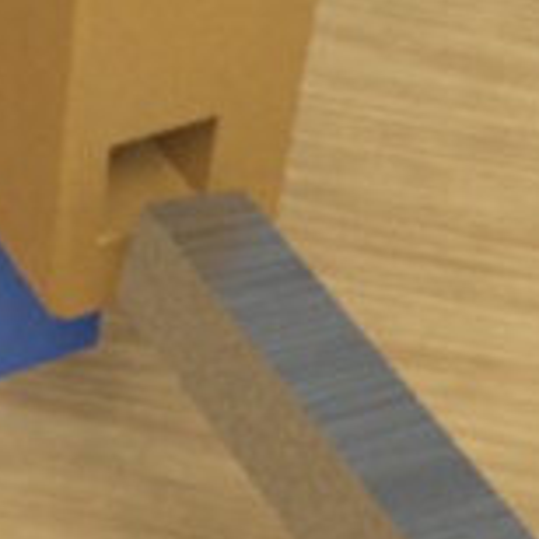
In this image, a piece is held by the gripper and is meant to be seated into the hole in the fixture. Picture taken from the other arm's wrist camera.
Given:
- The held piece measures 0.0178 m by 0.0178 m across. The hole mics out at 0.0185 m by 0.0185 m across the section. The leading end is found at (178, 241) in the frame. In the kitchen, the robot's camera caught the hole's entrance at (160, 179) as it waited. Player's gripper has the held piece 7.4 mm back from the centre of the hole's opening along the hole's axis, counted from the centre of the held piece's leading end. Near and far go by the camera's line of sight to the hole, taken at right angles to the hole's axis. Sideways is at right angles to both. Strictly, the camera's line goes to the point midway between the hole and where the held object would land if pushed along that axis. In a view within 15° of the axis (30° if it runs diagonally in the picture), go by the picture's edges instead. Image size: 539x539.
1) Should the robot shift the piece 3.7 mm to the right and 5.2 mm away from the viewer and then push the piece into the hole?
No. That move goes the wrong way. Roll the piece 10° anticlockwise, as seen from its tail end. Move the piece 3.7 mm to the right and 5.2 mm toward the viewer. Then guide it straight in.
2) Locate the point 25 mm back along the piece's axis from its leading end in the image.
(265, 352)
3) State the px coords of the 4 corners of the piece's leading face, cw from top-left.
(143, 204), (242, 187), (211, 276), (114, 295)
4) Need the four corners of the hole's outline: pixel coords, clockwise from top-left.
(111, 148), (220, 116), (206, 207), (101, 240)
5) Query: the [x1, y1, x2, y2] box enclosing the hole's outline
[101, 116, 220, 240]
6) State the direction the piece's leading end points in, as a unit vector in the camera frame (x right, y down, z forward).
[-0.50, -0.60, 0.62]
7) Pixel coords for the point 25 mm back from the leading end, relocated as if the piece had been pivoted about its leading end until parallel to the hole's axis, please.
(265, 352)
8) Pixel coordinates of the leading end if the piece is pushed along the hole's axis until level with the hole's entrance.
(154, 210)
